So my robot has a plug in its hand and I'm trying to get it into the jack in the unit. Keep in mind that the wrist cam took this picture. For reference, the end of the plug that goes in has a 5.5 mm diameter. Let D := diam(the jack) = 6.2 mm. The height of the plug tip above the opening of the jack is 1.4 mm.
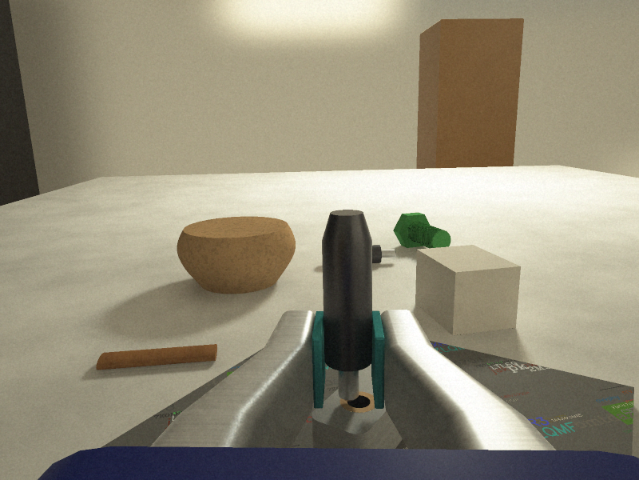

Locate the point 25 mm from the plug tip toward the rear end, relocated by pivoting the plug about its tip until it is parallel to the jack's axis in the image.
(348, 309)

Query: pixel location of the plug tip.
(348, 397)

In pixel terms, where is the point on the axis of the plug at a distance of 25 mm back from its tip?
(347, 309)

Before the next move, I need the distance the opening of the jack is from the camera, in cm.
13.8 cm

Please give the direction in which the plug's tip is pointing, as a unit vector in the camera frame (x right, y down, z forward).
[0.02, 0.97, 0.24]

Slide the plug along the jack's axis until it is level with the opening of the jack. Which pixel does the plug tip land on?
(348, 401)

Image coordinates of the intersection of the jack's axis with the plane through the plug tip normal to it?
(358, 397)

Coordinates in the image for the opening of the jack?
(358, 401)

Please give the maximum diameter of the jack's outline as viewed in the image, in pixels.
23 px

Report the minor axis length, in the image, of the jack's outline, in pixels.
13 px
